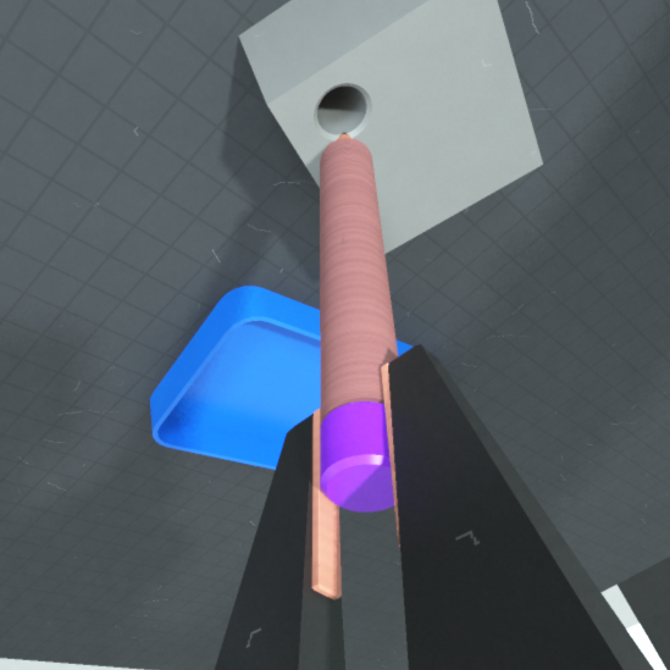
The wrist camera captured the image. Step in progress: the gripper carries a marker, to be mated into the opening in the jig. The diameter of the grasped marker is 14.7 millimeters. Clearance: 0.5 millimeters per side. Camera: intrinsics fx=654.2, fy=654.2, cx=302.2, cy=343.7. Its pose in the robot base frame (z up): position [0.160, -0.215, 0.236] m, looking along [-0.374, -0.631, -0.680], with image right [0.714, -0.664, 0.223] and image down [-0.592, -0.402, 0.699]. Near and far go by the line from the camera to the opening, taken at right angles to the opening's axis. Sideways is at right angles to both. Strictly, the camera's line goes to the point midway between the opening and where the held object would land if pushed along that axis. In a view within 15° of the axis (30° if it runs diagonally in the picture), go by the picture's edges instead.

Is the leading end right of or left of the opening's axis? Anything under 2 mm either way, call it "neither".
Left
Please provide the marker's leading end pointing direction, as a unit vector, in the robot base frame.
[0.14, -0.21, -0.97]
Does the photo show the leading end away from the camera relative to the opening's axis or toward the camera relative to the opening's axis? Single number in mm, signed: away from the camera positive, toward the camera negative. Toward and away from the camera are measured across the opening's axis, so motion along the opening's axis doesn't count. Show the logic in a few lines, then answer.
Leading end at [344, 134], opening at [343, 113]
Gap along the axis ≈ 8.6 mm
Pushed straight in, it lands at [336, 121]
Its miss has a component of 3.2 px away from the camera
Scale that way ≈ 2.9 px/mm
Offset = 3.2 / 2.9 = 1.1 mm
Final answer: 1.1
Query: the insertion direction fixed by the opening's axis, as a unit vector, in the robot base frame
[0.00, 0.00, -1.00]
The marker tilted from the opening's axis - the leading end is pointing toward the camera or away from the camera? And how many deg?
10° away
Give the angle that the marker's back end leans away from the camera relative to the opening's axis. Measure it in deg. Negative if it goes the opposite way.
-10
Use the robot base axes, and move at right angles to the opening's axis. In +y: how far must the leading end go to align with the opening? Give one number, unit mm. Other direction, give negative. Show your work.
Move right ≈ 2.8 mm, along [0.97, -0.24, 0.00]
Move away from the camera ≈ -1.1 mm, along [-0.24, -0.97, 0.00]
y: 2.8 × -0.24 + -1.1 × -0.97 = 0.4 mm
Final answer: 0.4
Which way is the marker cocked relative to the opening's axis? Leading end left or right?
Right
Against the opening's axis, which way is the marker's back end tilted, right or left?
Left
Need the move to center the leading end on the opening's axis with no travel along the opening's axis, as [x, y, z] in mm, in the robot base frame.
[3.0, 0.4, 0.0]
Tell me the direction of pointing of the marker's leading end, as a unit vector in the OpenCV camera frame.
[0.02, -0.67, 0.74]
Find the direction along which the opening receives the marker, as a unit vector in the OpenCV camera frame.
[-0.22, -0.70, 0.68]
